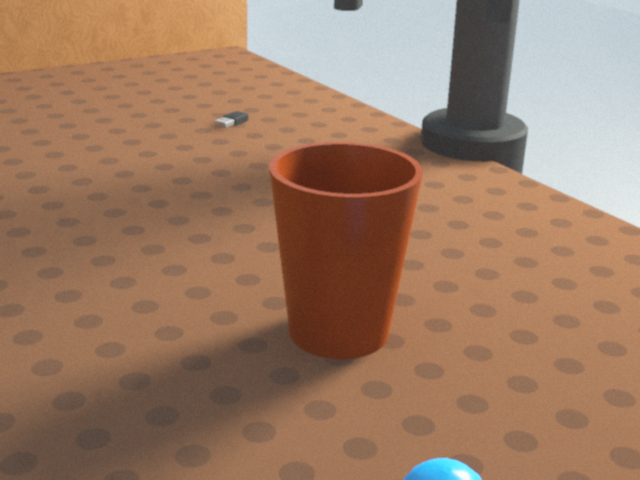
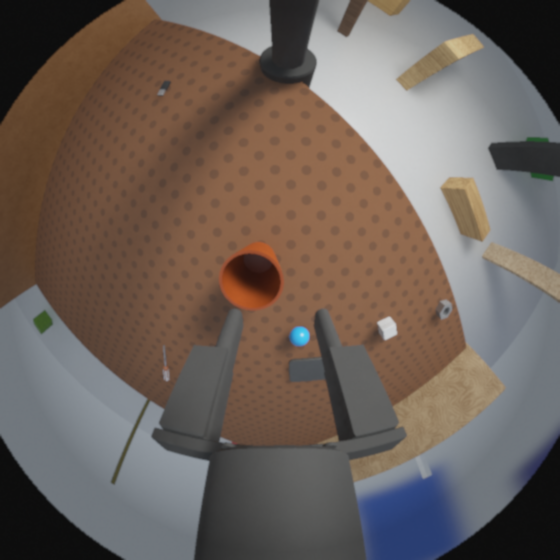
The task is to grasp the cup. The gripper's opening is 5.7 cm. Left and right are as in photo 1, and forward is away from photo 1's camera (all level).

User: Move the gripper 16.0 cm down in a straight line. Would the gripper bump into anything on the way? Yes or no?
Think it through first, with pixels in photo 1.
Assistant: Path of the gripper's tip: (422, 12) to (398, 317)
Height above the table: 17.4 cm to 1.4 cm
Nothing is in the way.
Answer: No
